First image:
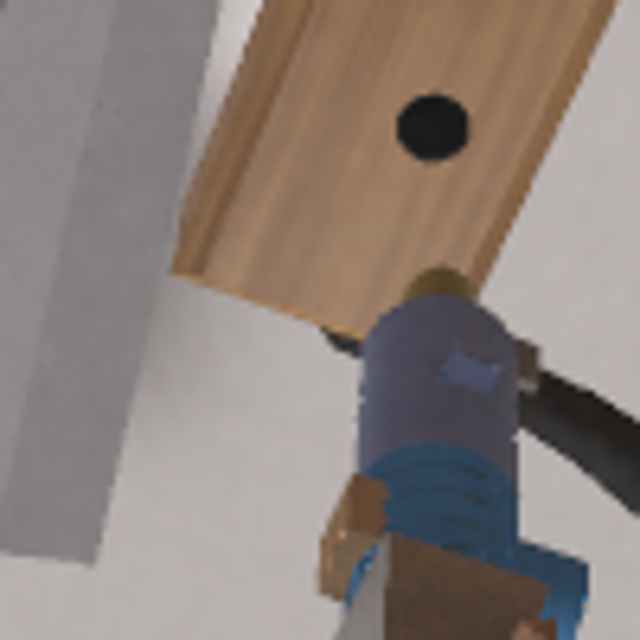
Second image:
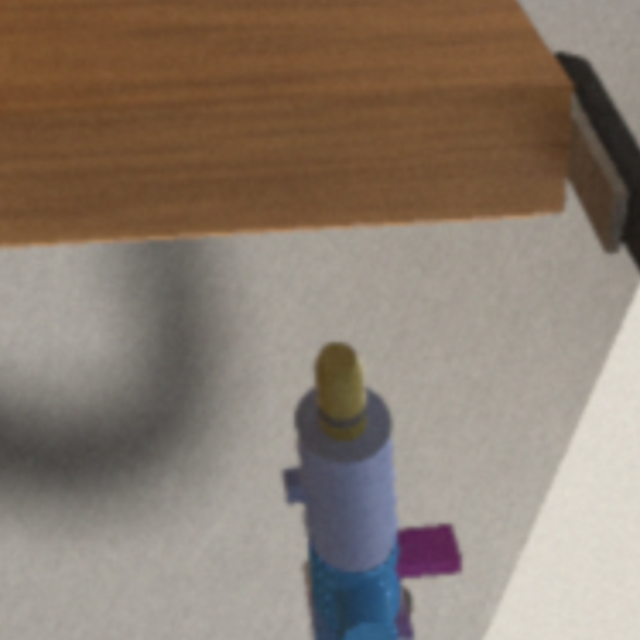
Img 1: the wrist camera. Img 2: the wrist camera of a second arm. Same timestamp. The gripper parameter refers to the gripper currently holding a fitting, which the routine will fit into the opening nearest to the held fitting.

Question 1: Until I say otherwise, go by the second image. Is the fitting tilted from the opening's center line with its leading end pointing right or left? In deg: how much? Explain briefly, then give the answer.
Leading end at (337, 356)
30 mm back along its center line: (353, 562)
If it were straight, that would be at (338, 568)
The difference has a component of 15.0 px right
At about 8.99 px/mm, that's 15.0 / 8.99 = 1.7 mm
Its rear end leans asin(1.7 / 30) = 3° that way, so its leading end points left
Final answer: 3 degrees left
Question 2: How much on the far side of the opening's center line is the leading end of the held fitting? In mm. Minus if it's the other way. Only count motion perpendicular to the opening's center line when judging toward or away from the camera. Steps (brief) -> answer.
The second image: leading end at (337, 356), opening at (314, 178)
The first image: leading end at (441, 289), opening at (433, 128)
Let g be the gap along the axis, d the offset away from the second image's camera, and s the offset to the right in the second image
s ≈ 2.3 mm
In the second image it looks 17.6 mm out along the axis: 0.79 g - 0.61 d + 0.01 s = 17.6
In the first image it looks 0.1 mm across the axis (right is positive): -0.97 d - 0.25 s = 0.1
Solving: g = 21.7 mm, d = -0.7 mm
Final answer: -0.7
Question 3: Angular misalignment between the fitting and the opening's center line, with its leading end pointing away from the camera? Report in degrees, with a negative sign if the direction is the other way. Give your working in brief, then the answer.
Leading end at (337, 356)
30 mm back along its center line: (353, 562)
If it were straight, that would be at (338, 568)
The difference has a component of 6.6 px farther from the camera
At about 8.46 px/mm, that's 6.6 / 8.46 = 0.8 mm
Its rear end leans asin(0.8 / 30) = 2° that way, so its leading end points closer to the camera
Final answer: -2
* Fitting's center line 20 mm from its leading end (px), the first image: (436, 460)
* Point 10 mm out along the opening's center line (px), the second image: (315, 259)
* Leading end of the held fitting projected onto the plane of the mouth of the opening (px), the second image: (336, 184)
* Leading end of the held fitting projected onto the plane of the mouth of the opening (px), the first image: (436, 155)
